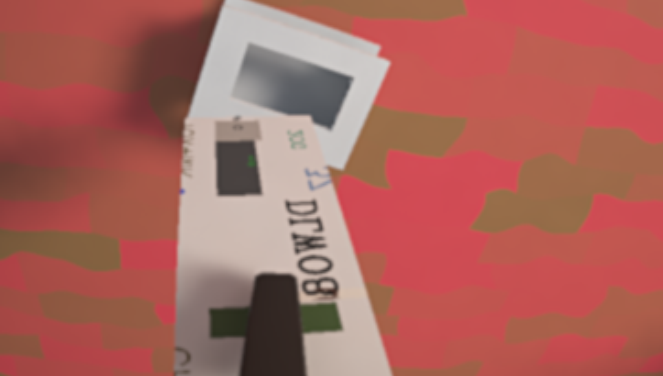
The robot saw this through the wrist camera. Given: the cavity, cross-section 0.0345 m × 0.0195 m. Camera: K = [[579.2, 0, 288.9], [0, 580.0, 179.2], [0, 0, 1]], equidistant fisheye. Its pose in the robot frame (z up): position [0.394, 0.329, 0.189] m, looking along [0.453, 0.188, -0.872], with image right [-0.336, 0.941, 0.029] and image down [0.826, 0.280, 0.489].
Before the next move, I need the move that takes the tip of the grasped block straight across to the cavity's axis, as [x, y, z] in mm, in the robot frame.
[-10.5, 9.9, 0.0]

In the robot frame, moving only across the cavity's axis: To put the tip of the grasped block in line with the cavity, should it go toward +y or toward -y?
+y

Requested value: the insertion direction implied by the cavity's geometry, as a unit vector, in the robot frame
[0.00, 0.00, -1.00]

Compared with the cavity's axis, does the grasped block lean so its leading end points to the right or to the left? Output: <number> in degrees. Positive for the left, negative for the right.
5

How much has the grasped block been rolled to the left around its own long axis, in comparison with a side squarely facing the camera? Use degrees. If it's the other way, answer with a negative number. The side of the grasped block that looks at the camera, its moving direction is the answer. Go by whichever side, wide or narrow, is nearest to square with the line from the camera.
-6

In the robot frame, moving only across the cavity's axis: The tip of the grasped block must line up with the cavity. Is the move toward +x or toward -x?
-x

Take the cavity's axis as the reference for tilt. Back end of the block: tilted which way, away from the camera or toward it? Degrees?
Away from the camera, 5°

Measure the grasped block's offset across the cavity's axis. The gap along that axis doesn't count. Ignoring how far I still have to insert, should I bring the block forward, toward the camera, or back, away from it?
I should bring it forward.

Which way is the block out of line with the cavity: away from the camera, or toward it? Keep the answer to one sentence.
It is out of line away from the camera.

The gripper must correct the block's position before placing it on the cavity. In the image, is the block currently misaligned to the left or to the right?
To the left

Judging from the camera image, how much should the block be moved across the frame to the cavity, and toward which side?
12.8 mm toward the right

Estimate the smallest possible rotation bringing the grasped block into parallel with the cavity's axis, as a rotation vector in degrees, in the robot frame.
[7, -3, 0]

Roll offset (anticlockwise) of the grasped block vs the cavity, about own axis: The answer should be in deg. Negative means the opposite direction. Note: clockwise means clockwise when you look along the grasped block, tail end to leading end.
17

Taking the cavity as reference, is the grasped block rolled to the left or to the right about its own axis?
left

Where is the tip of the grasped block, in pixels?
(247, 145)

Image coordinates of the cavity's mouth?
(291, 88)

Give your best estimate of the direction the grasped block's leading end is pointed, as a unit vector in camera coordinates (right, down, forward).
[-0.12, -0.56, 0.82]

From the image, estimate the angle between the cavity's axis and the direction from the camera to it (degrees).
20

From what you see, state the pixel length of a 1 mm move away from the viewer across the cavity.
3.0

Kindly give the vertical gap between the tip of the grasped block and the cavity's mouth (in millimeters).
27.3
